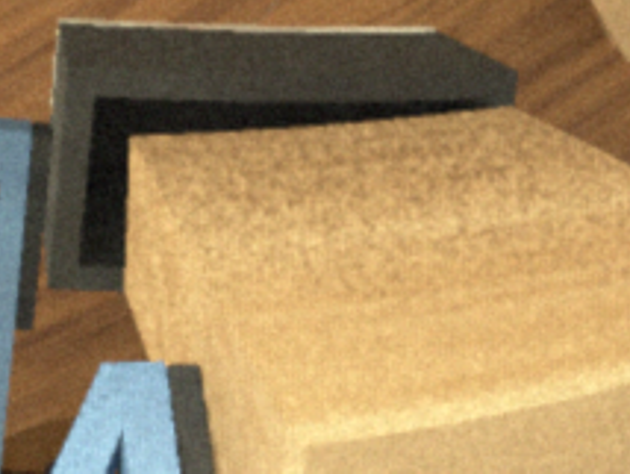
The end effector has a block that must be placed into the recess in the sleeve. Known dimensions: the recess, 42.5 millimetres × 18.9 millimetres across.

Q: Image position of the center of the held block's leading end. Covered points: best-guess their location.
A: (324, 200)
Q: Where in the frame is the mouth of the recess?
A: (291, 187)
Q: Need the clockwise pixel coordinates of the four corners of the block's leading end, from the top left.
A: (137, 141), (501, 113), (490, 243), (132, 279)
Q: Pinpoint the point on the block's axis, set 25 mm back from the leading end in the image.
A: (414, 292)
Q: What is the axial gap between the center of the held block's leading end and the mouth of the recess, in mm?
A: 3.5
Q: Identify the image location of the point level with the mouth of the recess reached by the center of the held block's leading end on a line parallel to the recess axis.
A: (315, 189)
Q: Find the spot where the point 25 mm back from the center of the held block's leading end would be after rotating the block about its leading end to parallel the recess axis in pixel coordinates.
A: (399, 293)
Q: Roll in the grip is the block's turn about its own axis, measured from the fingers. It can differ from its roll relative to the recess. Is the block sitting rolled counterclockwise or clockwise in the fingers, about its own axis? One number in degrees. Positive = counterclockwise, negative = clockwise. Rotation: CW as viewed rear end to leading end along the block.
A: 0
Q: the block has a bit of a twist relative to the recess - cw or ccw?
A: ccw
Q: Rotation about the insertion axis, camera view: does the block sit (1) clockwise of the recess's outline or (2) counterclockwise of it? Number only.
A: 2
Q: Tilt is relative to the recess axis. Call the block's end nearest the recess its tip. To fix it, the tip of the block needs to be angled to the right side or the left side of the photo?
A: It needs to be angled to the right side.
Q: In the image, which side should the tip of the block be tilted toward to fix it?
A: Right
